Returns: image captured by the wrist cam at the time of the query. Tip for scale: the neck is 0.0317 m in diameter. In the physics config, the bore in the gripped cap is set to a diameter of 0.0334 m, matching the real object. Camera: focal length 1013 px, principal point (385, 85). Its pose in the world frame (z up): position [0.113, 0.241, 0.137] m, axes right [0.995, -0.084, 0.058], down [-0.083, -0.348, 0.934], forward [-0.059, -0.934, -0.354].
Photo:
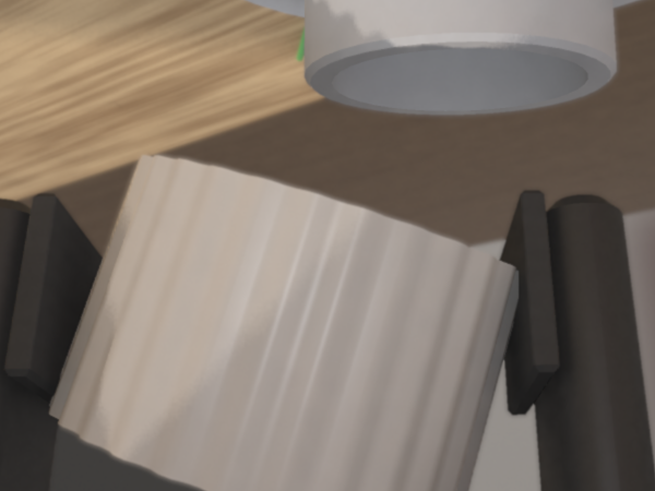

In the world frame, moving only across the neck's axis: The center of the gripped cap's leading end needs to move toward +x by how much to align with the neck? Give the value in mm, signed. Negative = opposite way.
12.8
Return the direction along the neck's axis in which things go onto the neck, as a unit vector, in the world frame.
[0.06, 0.11, -0.99]
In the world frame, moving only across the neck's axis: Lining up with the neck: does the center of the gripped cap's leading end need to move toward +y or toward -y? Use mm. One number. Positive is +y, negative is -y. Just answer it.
-1.7
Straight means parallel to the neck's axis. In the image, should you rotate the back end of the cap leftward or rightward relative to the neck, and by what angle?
Rightward, 17.2°
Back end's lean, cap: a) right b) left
b
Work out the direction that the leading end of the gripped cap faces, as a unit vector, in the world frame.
[0.35, 0.09, -0.93]
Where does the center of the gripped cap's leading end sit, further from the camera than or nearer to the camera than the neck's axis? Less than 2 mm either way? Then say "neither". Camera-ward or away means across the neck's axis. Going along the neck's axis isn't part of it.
neither
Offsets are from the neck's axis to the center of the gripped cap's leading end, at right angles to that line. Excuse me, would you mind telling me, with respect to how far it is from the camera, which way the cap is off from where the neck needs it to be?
Too near the camera
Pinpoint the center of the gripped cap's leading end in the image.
(332, 220)
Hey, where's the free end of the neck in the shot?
(459, 83)
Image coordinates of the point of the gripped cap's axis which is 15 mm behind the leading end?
(284, 372)
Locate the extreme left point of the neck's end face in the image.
(311, 85)
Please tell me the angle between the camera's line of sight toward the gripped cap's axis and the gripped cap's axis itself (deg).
85.1°
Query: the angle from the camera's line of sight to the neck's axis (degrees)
76.0°
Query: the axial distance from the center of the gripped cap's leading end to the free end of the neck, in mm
13.9 mm
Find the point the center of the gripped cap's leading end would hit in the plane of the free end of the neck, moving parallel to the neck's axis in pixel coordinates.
(332, 82)
